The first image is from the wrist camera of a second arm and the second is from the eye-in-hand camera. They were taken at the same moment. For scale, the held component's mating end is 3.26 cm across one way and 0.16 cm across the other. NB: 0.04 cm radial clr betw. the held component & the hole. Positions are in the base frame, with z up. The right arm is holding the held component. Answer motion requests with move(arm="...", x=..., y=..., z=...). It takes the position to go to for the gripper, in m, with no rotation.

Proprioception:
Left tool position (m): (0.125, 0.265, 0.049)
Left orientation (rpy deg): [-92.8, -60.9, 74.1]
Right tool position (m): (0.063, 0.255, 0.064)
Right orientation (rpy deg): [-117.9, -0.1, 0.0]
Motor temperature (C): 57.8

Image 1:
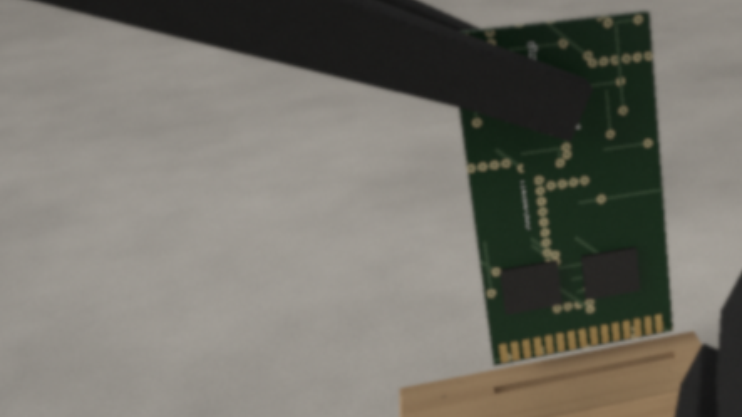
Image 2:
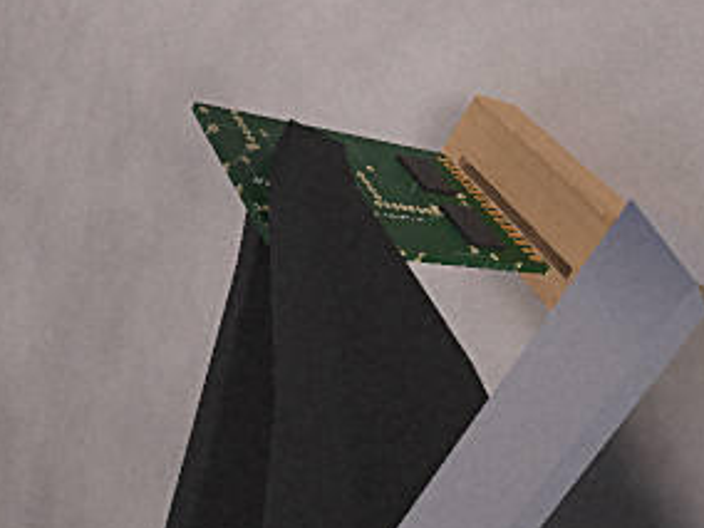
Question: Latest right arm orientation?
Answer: [-117.9, -0.1, 0.0]
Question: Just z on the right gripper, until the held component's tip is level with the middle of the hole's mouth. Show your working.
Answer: Now at (0.063, 0.255, 0.064)
Move by (0.000, 0.000, -0.005)
x: 0.063 + 0.000 = 0.063
y: 0.255 + 0.000 = 0.255
z: 0.064 - 0.005 = 0.059
Answer: move(arm="right", x=0.063, y=0.255, z=0.059)
